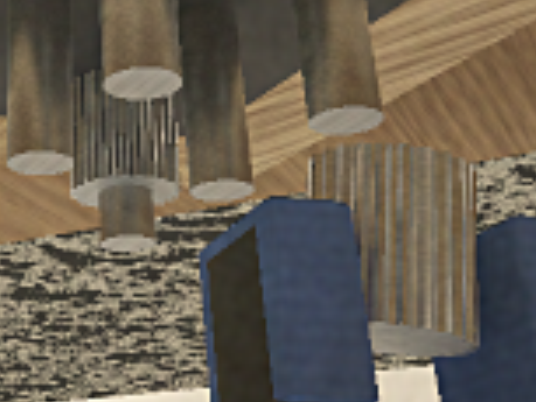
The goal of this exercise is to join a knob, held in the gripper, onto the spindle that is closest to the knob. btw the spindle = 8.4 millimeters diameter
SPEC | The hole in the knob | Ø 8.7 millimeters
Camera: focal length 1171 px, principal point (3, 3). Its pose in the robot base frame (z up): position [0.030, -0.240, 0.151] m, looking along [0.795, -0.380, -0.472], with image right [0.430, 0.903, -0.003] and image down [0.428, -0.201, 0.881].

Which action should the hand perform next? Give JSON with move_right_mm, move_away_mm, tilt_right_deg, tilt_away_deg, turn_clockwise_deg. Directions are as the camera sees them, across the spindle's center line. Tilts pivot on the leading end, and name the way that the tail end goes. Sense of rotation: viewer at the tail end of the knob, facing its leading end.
{"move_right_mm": -3.8, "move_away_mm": 5.4, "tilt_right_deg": 9, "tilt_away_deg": -1, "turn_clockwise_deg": 0}
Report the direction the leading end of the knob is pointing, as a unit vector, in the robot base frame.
[0.01, 0.16, -0.99]
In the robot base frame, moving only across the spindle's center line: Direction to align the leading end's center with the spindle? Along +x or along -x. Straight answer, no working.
+x
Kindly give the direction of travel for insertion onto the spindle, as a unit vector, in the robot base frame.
[0.00, 0.00, -1.00]
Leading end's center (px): (389, 168)
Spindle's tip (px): (345, 121)
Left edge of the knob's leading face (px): (314, 165)
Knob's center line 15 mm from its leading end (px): (387, 310)
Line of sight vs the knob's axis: 72°
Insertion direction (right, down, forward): [0.00, -0.88, 0.47]
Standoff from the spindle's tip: 8.1 mm
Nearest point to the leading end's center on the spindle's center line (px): (355, 188)
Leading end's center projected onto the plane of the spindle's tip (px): (378, 99)
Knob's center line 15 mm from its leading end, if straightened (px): (412, 310)
